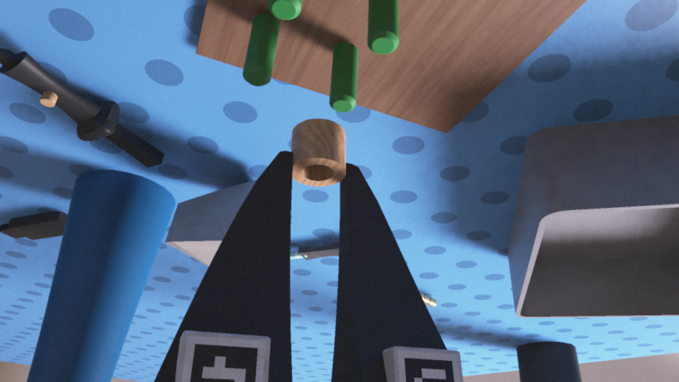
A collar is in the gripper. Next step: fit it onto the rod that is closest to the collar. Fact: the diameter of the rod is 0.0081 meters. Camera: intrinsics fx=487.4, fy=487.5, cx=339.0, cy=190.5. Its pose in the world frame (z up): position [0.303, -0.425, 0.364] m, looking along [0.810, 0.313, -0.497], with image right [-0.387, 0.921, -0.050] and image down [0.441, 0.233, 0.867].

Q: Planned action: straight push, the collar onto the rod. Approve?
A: Not yet. Tilt the collar's tail end 3 deg left, pivoting on its leading end. Move the collar 0.64 cm right and 0.12 cm towards the camera. Then slide it straight on.

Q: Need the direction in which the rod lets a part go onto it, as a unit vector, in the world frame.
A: [0.00, 0.00, -1.00]

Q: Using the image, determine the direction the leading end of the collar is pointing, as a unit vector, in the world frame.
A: [0.00, -0.06, -1.00]

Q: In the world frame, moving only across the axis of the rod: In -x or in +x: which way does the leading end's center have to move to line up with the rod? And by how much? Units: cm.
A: -x, 0.32 cm

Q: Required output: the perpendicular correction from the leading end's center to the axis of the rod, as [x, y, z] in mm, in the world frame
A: [-3.2, 5.6, 0.0]

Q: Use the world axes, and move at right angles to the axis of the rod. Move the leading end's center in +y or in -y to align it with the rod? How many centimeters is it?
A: +y, 0.56 cm

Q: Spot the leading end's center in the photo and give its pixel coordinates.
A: (318, 134)

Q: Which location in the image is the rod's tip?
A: (342, 106)

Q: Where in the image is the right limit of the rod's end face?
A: (351, 107)

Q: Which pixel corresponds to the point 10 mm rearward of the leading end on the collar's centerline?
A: (318, 163)

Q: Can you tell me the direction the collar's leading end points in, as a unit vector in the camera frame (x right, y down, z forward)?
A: [-0.01, -0.88, 0.48]

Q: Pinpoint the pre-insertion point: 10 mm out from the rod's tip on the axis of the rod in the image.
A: (340, 133)

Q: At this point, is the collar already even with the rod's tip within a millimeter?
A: No

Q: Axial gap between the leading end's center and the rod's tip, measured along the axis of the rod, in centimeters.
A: 1.00 cm

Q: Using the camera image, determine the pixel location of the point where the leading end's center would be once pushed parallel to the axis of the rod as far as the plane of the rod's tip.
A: (321, 107)

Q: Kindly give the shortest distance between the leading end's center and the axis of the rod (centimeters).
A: 0.65 cm
